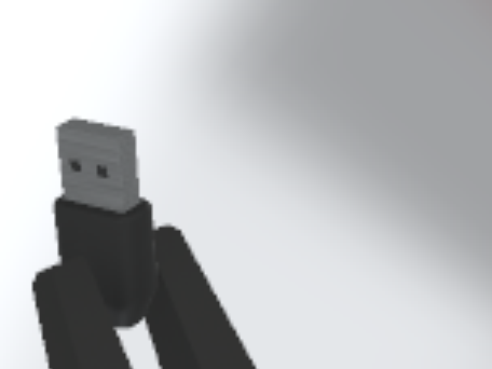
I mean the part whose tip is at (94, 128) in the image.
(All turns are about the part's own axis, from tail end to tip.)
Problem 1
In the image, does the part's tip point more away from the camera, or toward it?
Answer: toward
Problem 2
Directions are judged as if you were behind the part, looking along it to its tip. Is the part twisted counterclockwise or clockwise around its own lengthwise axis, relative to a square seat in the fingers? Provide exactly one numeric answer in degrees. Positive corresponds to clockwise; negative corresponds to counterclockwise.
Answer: 18
